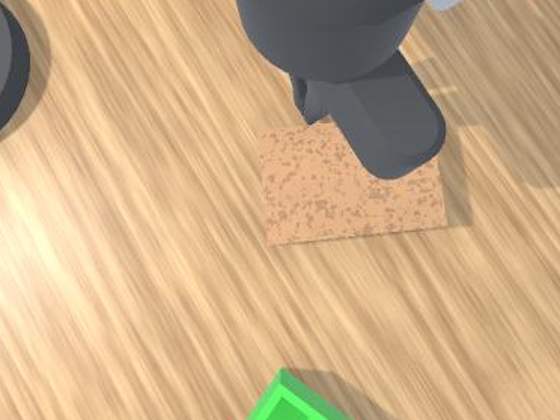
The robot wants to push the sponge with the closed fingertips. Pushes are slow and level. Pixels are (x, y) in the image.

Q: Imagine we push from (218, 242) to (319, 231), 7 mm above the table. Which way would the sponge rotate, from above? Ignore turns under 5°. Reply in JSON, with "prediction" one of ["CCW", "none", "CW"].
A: {"prediction": "CCW"}
